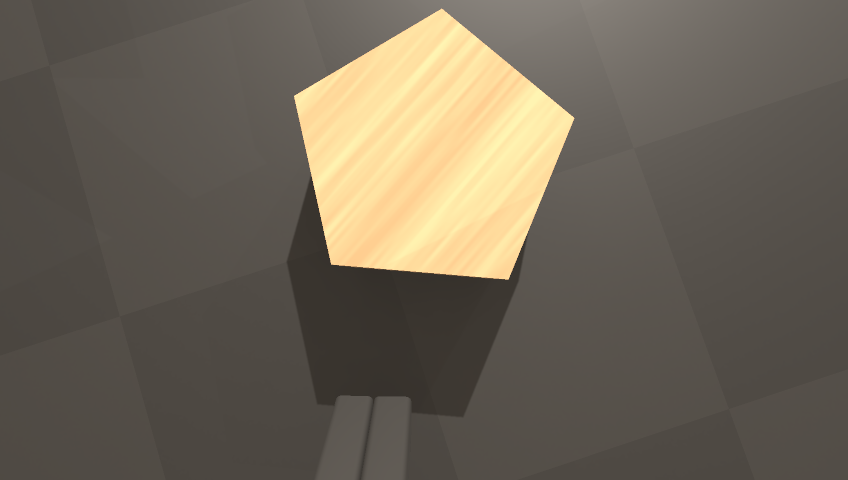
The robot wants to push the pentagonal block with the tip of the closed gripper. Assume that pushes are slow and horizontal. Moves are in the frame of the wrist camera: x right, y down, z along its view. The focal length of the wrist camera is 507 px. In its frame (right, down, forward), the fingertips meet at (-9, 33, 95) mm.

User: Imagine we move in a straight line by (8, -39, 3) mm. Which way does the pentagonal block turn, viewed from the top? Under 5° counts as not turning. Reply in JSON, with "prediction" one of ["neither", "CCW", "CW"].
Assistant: {"prediction": "neither"}

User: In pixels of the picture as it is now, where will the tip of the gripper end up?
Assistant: (419, 207)

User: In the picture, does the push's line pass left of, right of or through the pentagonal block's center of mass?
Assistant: Through it

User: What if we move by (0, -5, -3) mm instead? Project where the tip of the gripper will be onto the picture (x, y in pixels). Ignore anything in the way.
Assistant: (372, 392)

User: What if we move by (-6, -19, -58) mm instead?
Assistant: (207, 434)
